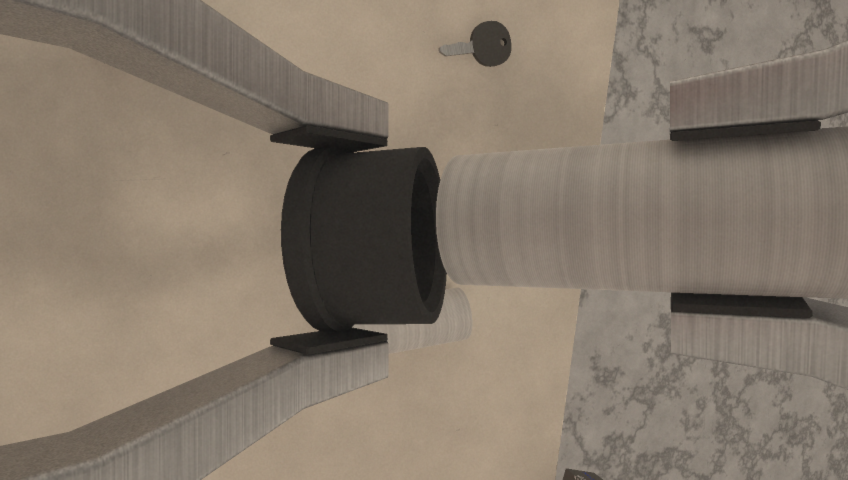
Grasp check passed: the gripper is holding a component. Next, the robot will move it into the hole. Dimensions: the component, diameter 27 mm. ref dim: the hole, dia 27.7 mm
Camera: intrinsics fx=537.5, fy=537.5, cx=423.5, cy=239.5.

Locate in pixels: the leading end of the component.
[462, 220]

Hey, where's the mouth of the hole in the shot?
[430, 235]

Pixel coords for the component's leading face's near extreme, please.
[436, 220]

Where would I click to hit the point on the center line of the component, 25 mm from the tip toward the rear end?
[585, 217]

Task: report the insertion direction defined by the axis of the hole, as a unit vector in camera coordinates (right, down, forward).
[-0.97, 0.04, 0.23]

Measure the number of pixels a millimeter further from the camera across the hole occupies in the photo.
1.1

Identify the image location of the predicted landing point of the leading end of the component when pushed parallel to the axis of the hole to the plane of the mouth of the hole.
[432, 221]

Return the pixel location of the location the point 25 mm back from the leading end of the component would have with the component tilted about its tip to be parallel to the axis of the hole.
[586, 213]

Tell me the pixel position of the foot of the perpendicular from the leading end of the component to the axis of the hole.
[460, 233]

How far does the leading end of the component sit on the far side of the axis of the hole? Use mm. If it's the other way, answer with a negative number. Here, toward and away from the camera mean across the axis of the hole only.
3.0

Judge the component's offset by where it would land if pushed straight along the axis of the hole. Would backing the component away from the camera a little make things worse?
Yes

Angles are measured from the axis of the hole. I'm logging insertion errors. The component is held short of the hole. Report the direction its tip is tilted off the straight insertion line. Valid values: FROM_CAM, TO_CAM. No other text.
FROM_CAM

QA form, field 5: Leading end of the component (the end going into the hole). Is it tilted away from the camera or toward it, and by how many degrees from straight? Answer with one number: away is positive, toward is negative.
12°

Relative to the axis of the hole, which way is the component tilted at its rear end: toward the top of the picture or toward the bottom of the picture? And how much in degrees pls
2° down

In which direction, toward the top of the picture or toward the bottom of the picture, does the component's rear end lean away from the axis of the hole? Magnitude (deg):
2° down
